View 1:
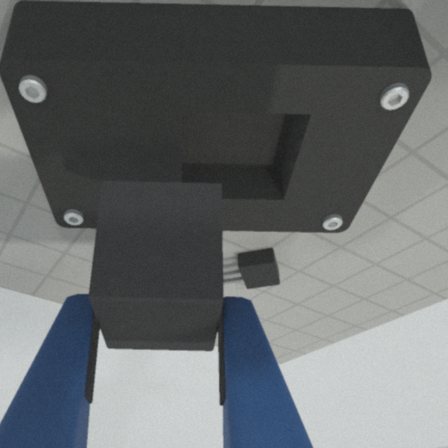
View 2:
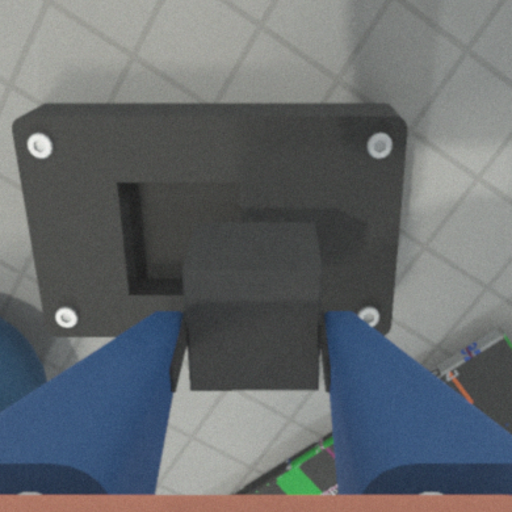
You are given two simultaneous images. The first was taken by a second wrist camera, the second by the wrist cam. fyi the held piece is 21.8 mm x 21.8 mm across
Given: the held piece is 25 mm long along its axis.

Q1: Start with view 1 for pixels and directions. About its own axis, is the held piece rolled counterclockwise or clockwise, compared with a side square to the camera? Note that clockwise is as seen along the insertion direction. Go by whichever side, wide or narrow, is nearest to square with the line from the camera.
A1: Counterclockwise
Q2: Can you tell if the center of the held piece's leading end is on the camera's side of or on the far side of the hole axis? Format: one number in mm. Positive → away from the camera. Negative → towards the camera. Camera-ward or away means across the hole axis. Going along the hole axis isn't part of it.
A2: -2.2
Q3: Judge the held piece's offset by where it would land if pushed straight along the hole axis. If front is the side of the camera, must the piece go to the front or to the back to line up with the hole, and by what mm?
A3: To the back, 2.2 mm.
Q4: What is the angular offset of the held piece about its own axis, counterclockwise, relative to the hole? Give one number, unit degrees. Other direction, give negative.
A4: 0
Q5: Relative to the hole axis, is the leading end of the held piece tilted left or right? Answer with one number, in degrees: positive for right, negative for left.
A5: 0
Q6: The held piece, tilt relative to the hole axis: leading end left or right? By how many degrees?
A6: 0°
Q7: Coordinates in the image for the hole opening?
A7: (239, 160)
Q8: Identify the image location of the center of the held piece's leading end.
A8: (163, 217)
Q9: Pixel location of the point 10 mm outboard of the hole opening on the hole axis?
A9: (240, 196)
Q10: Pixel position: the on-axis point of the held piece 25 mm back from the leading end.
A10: (158, 328)
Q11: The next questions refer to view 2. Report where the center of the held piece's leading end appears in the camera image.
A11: (256, 276)
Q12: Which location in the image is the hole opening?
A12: (182, 241)
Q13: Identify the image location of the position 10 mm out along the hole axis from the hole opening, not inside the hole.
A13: (176, 257)
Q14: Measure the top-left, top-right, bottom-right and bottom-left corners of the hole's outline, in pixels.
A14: (116, 182), (240, 182), (243, 295), (128, 295)
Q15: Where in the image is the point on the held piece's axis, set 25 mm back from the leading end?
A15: (253, 334)
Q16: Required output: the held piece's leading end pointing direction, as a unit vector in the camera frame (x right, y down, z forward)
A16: [-0.01, -0.46, 0.89]
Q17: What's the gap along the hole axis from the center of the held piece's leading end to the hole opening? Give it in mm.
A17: 16.9 mm
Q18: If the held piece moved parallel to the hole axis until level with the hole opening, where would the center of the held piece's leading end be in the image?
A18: (258, 246)
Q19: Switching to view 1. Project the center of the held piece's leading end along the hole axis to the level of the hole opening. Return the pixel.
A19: (165, 155)
